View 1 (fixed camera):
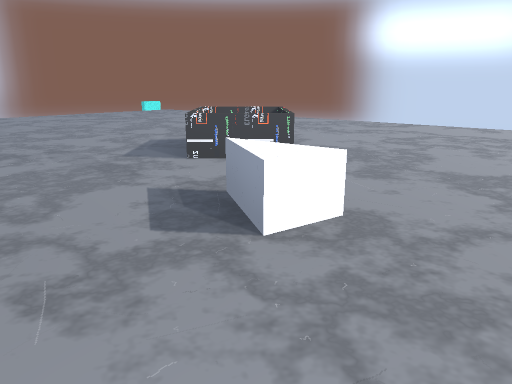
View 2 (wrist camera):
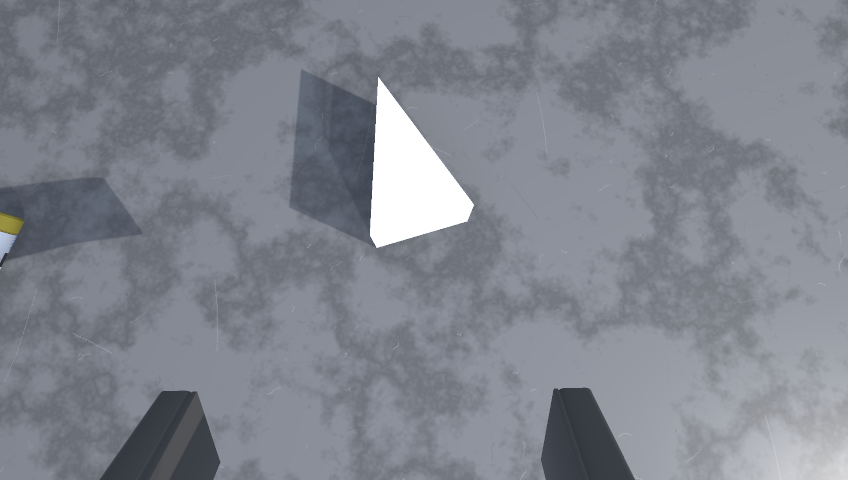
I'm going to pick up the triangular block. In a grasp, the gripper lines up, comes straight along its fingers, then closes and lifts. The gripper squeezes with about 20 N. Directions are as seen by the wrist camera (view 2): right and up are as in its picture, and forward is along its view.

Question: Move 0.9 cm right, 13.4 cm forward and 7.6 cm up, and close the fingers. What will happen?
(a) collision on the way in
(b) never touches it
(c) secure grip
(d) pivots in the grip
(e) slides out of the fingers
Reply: c
